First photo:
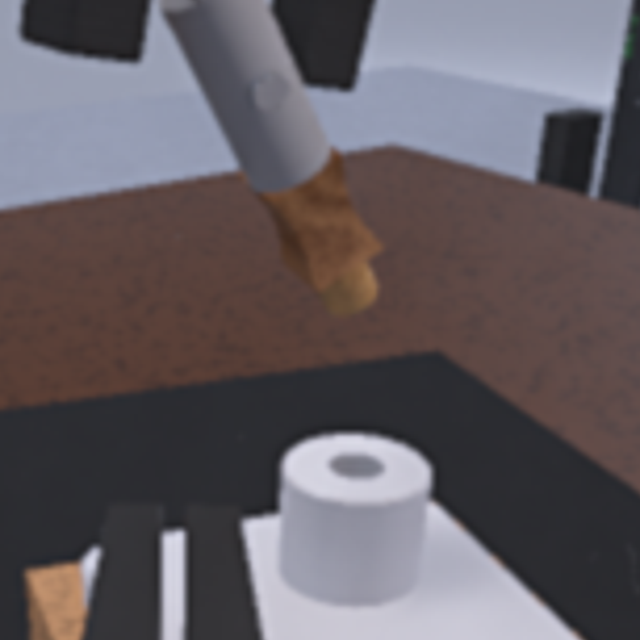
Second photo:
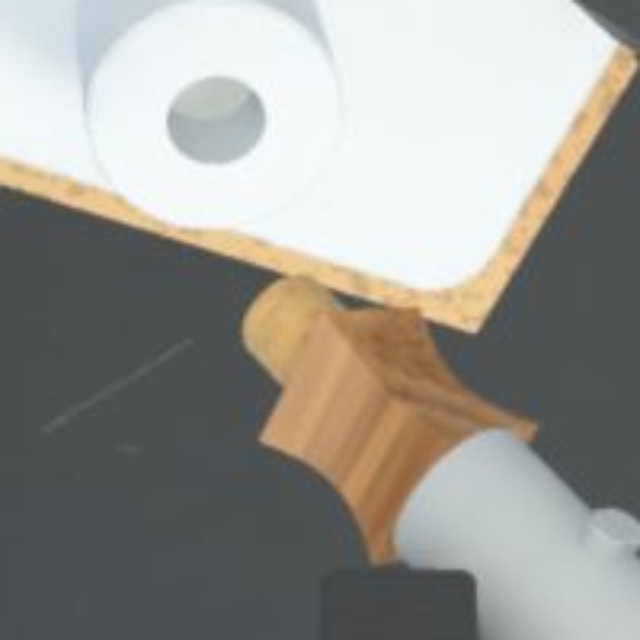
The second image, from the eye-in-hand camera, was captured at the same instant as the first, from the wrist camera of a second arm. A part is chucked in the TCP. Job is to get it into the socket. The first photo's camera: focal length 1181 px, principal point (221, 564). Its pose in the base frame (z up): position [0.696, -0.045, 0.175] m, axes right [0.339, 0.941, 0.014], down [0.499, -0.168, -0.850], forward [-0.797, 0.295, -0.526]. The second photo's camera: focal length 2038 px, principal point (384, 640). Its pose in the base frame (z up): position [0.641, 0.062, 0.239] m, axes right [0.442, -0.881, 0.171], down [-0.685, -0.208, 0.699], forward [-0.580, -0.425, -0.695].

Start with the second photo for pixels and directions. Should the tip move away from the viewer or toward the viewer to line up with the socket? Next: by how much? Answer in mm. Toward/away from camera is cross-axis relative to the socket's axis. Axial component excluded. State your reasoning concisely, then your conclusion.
The second photo: tip at (280, 312), socket at (216, 121)
The first photo: tip at (352, 299), socket at (356, 466)
Let g be the gap along the axis, d the offset away from the second photo's camera, and s the offset to the right in the second photo
s ≈ 1.4 mm
In the second photo it looks 12.8 mm out along the axis: 0.52 g + 0.86 d - 0.01 s = 12.8
In the first photo it looks 19.5 mm out along the axis: 0.89 g + 0.21 d - 0.4 s = 19.5
Solving: g = 22.2 mm, d = 1.5 mm
So: toward, 1.5 mm
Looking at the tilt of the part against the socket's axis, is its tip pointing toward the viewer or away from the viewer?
toward
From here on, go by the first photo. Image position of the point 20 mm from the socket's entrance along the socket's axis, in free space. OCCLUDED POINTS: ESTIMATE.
(369, 315)
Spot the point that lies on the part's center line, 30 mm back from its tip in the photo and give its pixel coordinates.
(244, 70)
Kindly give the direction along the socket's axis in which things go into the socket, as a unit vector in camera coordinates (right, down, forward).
[-0.01, 0.85, 0.53]
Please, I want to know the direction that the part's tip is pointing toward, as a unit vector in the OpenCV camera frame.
[0.44, 0.63, 0.64]
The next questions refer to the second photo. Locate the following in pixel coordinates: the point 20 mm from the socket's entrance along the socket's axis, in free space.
(250, 278)
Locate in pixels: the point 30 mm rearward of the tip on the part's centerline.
(573, 616)
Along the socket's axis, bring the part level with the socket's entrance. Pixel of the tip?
(239, 136)
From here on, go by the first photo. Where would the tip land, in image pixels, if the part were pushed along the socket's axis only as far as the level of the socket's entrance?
(340, 466)
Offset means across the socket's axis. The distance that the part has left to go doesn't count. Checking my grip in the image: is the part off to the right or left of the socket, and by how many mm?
Left, 2.1 mm
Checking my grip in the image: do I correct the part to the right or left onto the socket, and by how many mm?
Right, 2.1 mm
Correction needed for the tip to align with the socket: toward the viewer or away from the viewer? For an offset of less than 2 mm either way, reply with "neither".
neither
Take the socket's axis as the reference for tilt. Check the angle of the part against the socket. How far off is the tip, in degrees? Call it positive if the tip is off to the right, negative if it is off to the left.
+25°
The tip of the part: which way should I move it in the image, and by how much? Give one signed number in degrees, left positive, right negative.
25°
